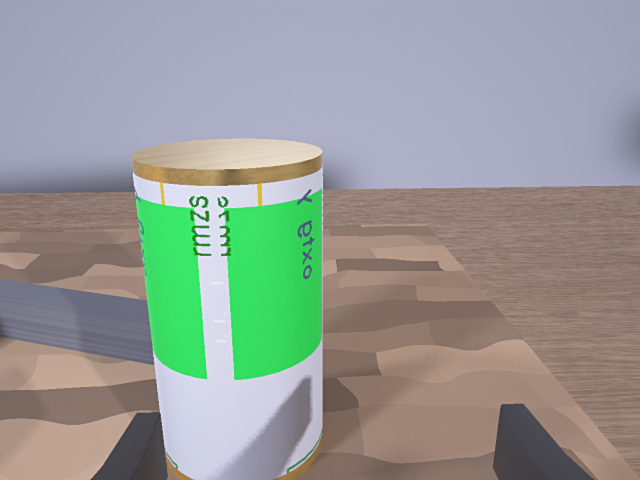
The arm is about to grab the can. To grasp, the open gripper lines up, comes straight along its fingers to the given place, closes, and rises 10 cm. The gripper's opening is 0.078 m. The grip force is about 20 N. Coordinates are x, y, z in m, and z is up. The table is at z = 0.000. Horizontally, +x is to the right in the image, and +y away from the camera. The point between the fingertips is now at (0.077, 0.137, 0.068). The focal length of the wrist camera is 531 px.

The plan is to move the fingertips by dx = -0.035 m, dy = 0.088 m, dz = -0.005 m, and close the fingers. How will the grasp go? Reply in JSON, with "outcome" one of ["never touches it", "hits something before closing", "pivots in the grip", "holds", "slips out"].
{"outcome": "holds"}

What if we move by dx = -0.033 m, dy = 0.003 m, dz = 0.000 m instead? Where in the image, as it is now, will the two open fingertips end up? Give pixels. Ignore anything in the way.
(29, 438) and (358, 429)

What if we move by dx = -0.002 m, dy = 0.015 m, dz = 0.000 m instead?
(174, 404) and (472, 397)

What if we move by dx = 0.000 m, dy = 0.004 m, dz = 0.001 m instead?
(168, 431) and (491, 423)
